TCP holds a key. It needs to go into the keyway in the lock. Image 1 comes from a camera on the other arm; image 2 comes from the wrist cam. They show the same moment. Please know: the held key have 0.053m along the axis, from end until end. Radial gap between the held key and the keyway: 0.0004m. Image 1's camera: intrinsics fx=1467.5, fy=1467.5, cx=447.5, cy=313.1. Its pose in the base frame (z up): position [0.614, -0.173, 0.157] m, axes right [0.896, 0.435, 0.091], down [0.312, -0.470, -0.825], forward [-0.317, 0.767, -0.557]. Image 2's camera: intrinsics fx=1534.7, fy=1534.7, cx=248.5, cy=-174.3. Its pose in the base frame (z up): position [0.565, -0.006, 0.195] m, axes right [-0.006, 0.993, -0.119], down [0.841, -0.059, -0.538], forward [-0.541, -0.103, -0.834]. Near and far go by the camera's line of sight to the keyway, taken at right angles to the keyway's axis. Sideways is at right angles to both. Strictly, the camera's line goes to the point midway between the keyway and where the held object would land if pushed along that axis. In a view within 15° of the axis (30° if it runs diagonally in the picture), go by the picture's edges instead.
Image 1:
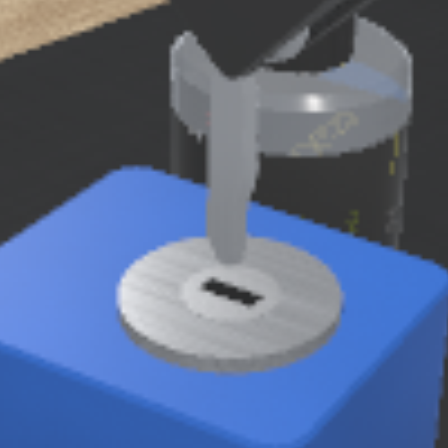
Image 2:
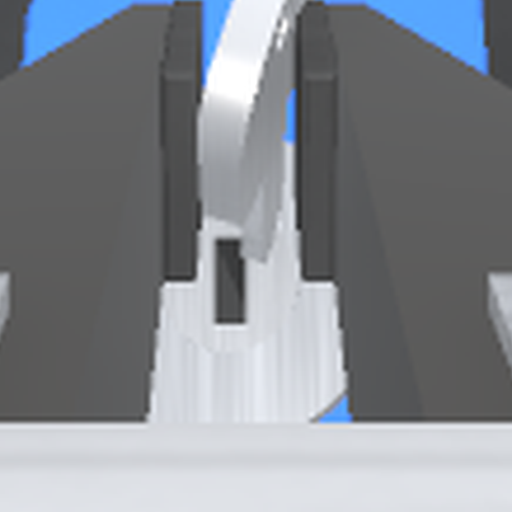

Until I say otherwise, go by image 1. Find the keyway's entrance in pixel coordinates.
[231, 292]
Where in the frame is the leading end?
[230, 261]
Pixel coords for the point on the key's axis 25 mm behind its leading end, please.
[237, 93]
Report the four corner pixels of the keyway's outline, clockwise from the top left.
[198, 288], [211, 278], [263, 296], [251, 307]
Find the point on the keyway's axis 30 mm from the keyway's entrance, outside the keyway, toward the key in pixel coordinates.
[233, 99]
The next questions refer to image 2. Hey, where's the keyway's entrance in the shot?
[229, 280]
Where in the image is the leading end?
[258, 249]
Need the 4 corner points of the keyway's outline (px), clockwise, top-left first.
[214, 238], [245, 237], [246, 324], [213, 325]
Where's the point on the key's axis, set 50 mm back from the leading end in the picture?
[261, 12]
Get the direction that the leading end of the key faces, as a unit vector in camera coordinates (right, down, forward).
[0.00, 0.57, 0.82]
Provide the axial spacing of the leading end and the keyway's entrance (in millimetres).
3 mm
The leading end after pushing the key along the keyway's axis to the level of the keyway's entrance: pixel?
[261, 257]
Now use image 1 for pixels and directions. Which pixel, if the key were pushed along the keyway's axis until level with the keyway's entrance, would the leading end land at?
[230, 277]
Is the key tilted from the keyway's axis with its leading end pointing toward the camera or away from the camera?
toward
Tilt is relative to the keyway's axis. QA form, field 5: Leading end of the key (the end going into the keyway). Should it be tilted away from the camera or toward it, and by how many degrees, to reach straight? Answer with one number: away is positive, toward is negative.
6.9°
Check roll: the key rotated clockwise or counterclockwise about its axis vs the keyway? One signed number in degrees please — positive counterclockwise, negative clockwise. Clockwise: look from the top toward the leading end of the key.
-17.2
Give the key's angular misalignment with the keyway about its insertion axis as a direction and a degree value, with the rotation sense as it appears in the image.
clockwise 17.2 deg
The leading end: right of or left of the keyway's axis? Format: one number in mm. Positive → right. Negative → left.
0
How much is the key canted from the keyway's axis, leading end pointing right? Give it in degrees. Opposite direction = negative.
-1.8
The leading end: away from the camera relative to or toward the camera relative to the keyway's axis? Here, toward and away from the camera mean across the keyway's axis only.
away
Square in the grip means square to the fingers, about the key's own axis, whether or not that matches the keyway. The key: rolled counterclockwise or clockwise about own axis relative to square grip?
clockwise
